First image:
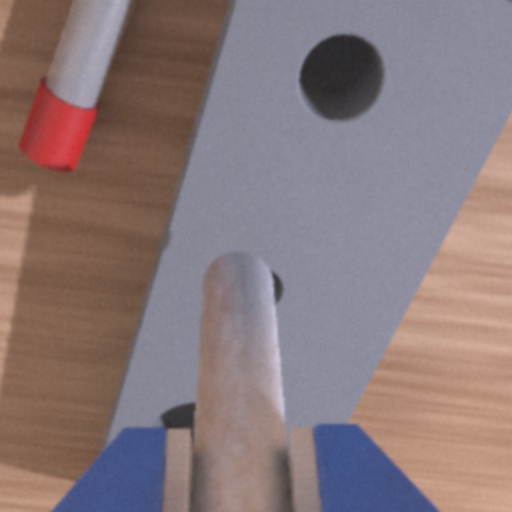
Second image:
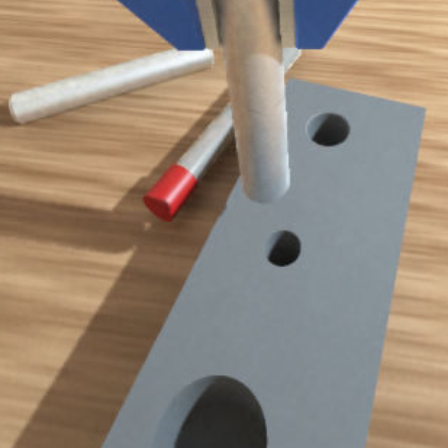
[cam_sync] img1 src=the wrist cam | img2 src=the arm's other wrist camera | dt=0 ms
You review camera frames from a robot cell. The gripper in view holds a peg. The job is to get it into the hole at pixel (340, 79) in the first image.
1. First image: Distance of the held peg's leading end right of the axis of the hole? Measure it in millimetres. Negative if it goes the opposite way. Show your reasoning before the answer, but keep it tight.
Leading end at (237, 279), hole at (340, 79)
Gap along the axis ≈ 11.2 mm
Pushed straight in, it lands at (237, 245)
Its miss has a component of 120.2 px left
Scale that way ≈ 6.75 px/mm
Offset = 120.2 / 6.75 = 17.8 mm
=> -17.8
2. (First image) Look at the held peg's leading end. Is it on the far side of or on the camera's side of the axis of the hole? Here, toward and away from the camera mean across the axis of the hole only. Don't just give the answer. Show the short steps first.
The first image: leading end at (237, 279), hole at (340, 79)
The second image: leading end at (266, 186), hole at (327, 128)
Let g be the gap along the axis, d the offset away from the first image's camera, and s the offset to the right in the first image
s ≈ -17.8 mm
In the first image it looks 20.1 mm out along the axis: 0.29 g + 0.93 d + 0.24 s = 20.1
In the second image it looks -12.5 mm out along the axis: 0.64 g - 0.76 d + 0.13 s = -12.5
Solving: g = 11.1 mm, d = 22.7 mm
=> Far side
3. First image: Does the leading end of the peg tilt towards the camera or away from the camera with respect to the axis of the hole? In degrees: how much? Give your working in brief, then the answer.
If it were straight, the peg would be seen about 28° from end-on
It's seen about 28° from end-on
Its back end leans 28 - 28 = 0°
=> 0°
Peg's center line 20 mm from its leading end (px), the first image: (238, 352)
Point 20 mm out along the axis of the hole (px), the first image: (356, 127)
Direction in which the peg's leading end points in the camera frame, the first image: [0.03, -0.61, 0.79]
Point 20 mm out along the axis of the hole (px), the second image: (328, 75)
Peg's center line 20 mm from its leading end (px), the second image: (260, 125)
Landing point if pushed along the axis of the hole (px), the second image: (269, 214)
